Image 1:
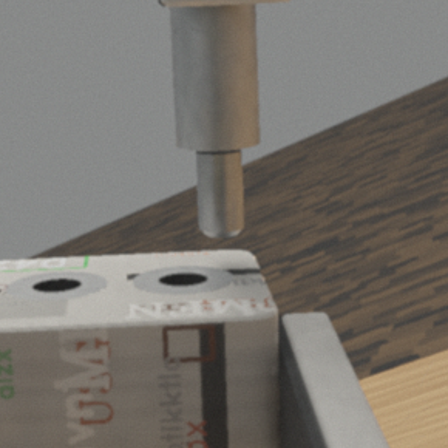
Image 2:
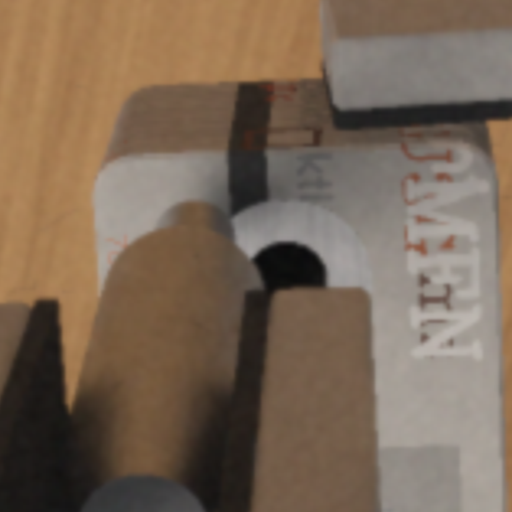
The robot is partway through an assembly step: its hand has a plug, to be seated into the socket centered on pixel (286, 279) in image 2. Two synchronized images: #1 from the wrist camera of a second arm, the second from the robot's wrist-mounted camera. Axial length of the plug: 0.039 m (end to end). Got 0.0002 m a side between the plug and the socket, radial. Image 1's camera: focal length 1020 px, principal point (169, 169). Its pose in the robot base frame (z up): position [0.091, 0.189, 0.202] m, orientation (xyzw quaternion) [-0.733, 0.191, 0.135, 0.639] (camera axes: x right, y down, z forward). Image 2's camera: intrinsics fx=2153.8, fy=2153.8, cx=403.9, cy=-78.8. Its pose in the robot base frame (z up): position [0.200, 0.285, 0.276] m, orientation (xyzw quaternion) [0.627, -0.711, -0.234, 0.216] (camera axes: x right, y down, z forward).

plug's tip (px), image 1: (222, 233)
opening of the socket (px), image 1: (183, 279)
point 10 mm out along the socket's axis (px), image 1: (179, 195)
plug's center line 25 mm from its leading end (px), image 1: (213, 25)
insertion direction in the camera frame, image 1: [0.04, 0.98, 0.17]
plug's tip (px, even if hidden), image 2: (195, 234)
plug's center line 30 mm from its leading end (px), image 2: (158, 448)
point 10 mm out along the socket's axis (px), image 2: (281, 340)
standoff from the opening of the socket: 4 mm
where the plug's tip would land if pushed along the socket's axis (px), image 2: (199, 213)
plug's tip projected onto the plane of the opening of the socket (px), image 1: (223, 264)
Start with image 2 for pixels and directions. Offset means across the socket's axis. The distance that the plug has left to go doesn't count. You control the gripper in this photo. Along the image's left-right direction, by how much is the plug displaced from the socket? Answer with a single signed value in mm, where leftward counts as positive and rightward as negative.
+7 mm
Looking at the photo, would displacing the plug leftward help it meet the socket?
No
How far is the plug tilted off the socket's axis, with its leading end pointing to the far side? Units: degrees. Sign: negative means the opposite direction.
-0.5
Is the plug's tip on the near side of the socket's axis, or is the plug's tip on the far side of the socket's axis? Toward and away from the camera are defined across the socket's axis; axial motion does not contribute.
near side
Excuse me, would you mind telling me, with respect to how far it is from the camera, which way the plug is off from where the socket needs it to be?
Too near the camera
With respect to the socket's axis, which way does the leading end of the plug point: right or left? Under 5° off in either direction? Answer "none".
none
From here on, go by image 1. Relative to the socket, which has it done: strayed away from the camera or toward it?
away
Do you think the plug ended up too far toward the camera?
No
